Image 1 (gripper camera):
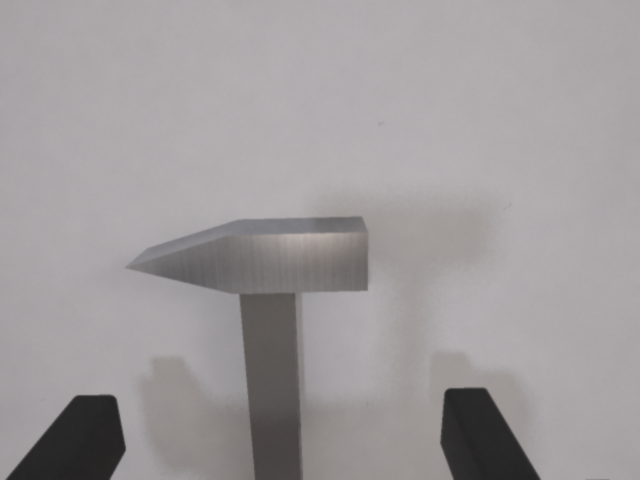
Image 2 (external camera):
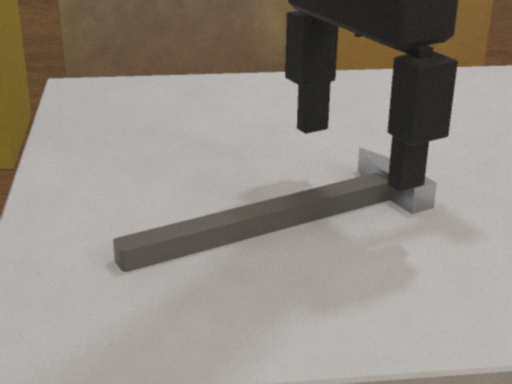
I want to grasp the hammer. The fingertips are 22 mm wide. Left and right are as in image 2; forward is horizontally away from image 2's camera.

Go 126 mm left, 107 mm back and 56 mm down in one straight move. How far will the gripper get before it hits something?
About 131 mm
